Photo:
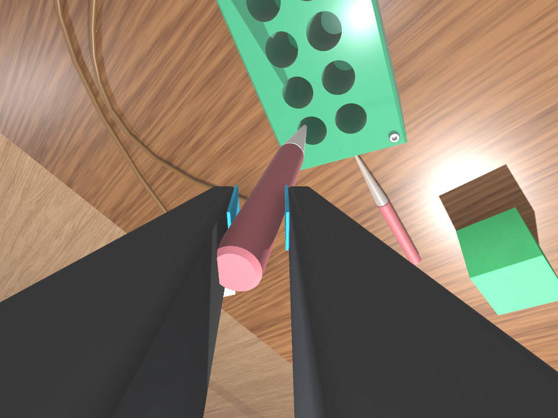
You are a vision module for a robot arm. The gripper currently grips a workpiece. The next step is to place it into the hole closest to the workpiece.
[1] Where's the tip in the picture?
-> (304, 126)
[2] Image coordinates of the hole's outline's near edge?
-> (317, 117)
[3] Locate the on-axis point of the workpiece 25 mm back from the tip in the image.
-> (298, 138)
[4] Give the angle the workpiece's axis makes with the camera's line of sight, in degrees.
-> 13°
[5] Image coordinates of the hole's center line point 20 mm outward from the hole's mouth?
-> (305, 146)
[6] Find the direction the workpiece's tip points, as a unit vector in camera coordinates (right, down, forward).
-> [0.18, -0.44, 0.88]
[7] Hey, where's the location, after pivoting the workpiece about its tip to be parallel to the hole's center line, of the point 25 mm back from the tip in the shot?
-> (295, 147)
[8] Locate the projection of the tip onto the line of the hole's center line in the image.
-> (308, 139)
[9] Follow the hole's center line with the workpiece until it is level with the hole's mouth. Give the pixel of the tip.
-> (308, 119)
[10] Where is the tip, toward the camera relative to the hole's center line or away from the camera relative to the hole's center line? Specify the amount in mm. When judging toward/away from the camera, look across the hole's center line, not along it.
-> Toward, 5.5 mm
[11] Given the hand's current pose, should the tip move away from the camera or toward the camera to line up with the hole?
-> Away
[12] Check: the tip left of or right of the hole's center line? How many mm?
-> Left, 4.3 mm
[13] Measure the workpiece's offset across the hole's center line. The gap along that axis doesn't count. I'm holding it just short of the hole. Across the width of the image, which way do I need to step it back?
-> To the right.
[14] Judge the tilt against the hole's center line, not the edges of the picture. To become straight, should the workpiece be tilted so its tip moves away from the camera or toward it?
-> It should be tilted so its tip moves toward the camera.
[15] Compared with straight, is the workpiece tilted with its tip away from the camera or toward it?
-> It's tilted with its tip away from the camera.
